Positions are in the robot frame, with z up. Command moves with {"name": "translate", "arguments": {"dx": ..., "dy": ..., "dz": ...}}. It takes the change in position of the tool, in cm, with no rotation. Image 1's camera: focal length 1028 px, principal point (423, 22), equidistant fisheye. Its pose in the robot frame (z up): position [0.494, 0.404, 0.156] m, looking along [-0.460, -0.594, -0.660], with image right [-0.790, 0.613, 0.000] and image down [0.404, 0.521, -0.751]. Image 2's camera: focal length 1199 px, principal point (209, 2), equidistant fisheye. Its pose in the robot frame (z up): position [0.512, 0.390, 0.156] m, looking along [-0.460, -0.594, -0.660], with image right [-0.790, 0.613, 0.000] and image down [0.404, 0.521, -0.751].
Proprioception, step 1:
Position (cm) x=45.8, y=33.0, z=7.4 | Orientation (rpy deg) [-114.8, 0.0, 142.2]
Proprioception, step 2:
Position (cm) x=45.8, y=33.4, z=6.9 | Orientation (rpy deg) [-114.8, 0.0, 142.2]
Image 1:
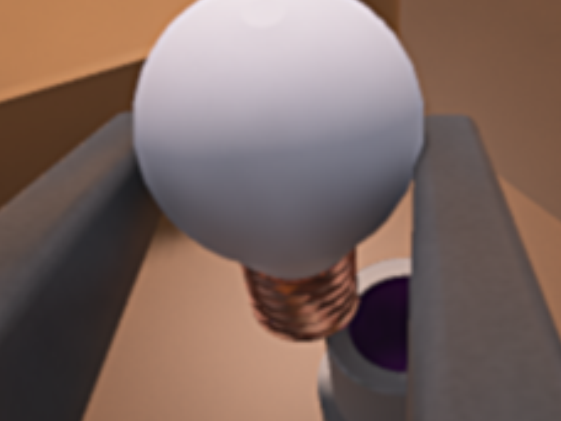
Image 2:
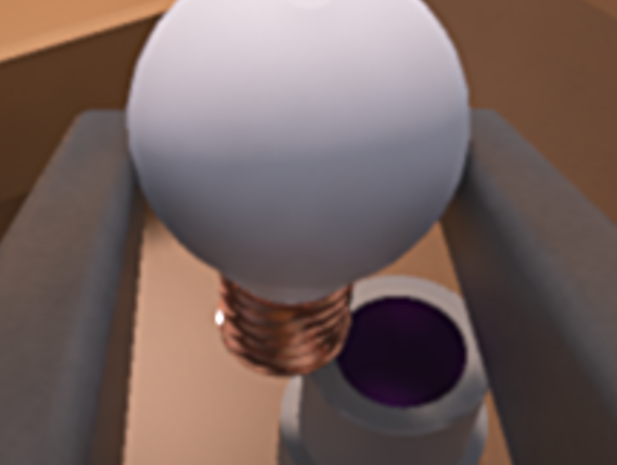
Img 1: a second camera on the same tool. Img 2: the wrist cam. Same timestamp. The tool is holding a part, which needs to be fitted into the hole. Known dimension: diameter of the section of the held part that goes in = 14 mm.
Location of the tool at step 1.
x=45.8, y=33.0, z=7.4

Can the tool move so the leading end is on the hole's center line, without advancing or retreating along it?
{"name": "translate", "arguments": {"dx": -0.8, "dy": 1.0, "dz": 0.0}}
